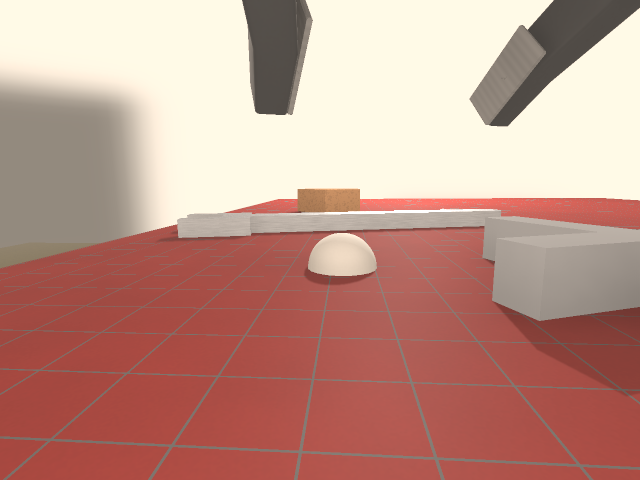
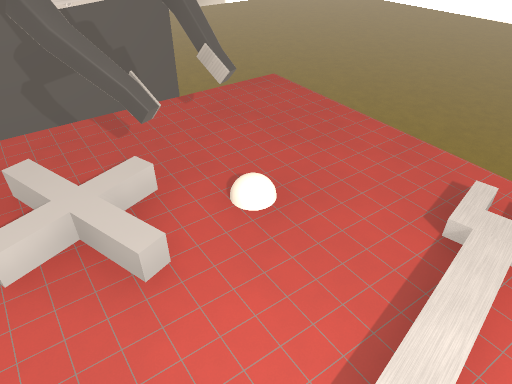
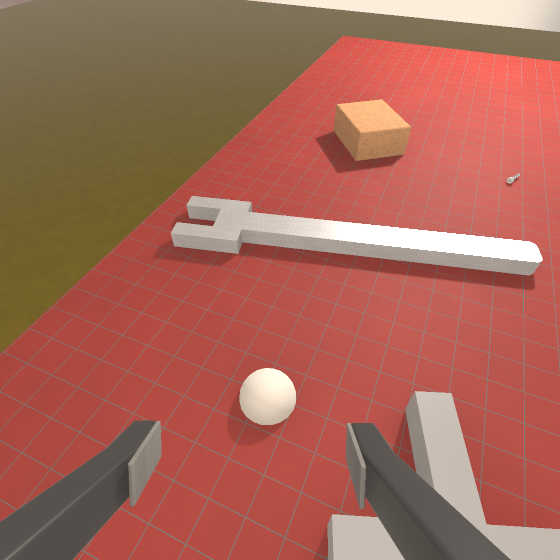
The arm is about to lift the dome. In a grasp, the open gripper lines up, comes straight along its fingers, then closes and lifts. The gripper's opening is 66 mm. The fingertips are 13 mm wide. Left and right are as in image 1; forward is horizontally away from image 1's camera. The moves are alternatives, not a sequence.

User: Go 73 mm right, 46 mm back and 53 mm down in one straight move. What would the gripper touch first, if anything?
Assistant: The cross-shaped solid steel block

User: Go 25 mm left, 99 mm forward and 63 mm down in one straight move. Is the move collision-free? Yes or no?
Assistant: No
